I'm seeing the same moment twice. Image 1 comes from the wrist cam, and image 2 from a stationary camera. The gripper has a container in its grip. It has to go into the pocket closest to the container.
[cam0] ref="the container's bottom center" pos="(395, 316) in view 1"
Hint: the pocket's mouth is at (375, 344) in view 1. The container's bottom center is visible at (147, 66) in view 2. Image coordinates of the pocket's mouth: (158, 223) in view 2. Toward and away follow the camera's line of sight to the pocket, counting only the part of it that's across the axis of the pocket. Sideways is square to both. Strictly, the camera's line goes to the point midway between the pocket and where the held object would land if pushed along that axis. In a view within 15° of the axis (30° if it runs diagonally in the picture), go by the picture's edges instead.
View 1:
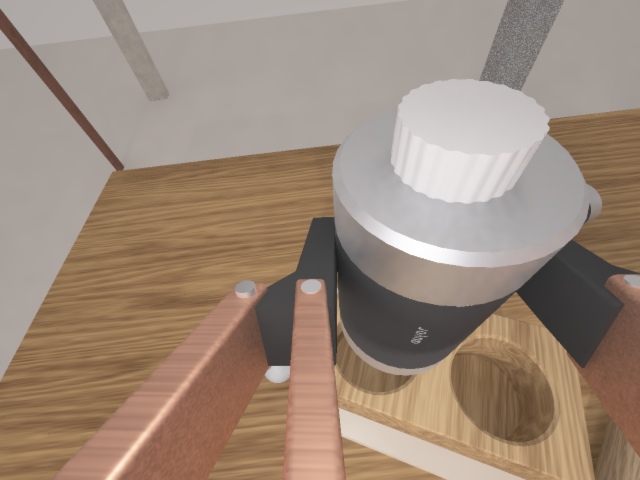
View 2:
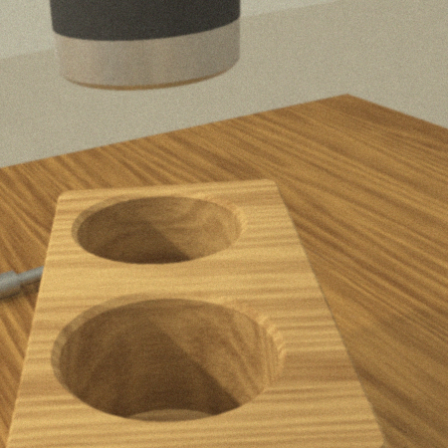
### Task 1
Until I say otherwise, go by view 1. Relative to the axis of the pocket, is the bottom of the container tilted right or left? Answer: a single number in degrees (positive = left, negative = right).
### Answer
0
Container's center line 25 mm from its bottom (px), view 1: (403, 294)
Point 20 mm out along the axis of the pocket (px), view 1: (377, 334)
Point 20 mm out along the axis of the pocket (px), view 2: (155, 170)
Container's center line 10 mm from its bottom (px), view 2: (145, 34)
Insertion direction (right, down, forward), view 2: [0.08, 0.89, 0.46]
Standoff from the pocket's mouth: 57.6 mm
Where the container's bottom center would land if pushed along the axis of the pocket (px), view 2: (155, 230)
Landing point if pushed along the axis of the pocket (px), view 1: (383, 348)

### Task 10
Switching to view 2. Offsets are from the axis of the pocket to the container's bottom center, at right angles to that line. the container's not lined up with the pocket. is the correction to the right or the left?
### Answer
to the right

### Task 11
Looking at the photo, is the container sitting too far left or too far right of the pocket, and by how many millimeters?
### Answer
Too far left, 1.0 mm
